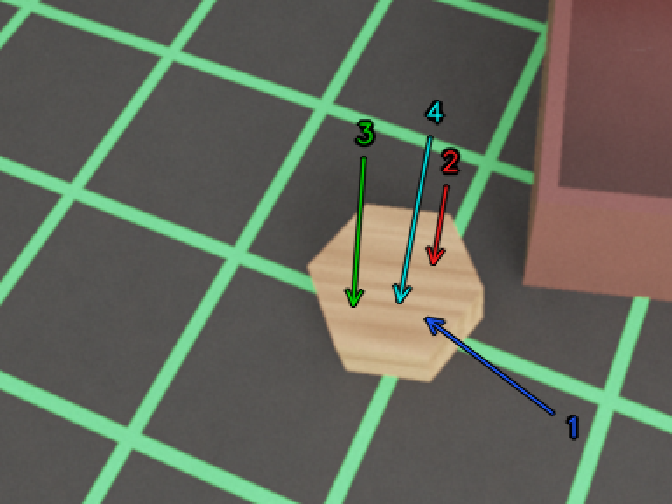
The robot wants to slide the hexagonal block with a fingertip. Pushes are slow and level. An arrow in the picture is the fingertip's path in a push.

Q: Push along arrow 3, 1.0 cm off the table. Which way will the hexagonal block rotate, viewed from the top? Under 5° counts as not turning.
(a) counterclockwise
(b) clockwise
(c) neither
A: a
